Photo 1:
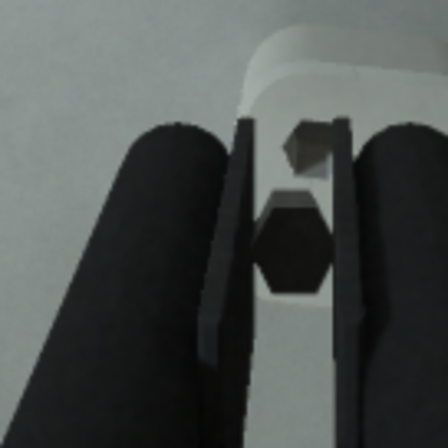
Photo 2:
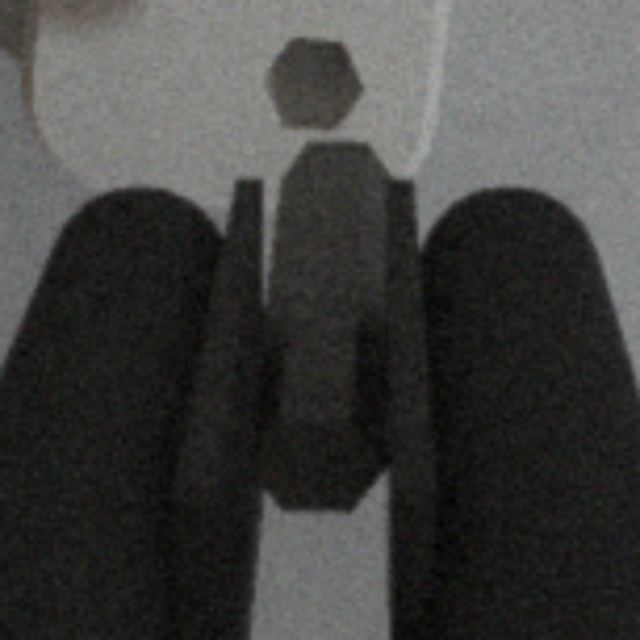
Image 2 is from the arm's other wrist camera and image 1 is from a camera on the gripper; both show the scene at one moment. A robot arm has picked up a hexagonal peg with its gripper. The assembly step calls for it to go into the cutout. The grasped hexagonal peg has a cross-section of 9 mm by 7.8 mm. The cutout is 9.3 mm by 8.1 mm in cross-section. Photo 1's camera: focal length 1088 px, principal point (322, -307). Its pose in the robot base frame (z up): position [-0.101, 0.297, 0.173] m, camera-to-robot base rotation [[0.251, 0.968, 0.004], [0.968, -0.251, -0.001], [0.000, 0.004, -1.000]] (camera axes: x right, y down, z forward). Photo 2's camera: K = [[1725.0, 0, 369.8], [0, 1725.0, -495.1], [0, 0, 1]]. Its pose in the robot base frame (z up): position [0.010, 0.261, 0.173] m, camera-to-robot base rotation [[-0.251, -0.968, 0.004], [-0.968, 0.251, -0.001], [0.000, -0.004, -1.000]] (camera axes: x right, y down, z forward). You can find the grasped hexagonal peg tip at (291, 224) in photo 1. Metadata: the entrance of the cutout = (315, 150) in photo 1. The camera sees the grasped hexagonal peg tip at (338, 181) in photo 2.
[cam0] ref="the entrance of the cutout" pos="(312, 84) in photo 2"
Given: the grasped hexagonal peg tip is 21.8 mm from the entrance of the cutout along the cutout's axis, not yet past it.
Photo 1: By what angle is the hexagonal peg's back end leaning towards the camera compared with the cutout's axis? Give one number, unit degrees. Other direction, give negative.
21

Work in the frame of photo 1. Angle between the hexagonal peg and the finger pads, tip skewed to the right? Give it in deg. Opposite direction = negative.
-2

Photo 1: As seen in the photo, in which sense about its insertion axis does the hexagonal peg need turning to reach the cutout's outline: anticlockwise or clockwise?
clockwise

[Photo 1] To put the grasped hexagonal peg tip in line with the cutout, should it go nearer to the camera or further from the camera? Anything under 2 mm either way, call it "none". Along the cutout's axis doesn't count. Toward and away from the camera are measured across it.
none

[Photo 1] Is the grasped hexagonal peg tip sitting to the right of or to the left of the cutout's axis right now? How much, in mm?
2.8 mm left

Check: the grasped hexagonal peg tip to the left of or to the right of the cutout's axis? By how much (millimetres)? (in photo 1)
2.8 mm left
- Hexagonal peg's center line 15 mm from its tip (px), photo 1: (293, 238)
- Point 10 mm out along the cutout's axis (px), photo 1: (314, 182)
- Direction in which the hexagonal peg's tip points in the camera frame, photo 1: [-0.04, 0.35, 0.93]
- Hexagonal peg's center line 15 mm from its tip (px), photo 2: (326, 338)
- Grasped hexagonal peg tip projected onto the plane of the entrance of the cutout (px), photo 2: (343, 87)
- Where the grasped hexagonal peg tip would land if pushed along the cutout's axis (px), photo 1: (295, 148)

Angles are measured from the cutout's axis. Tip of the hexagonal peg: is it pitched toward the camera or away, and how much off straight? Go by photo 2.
Toward, 21°

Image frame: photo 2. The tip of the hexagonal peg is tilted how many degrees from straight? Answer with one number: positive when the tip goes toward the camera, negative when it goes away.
+21°
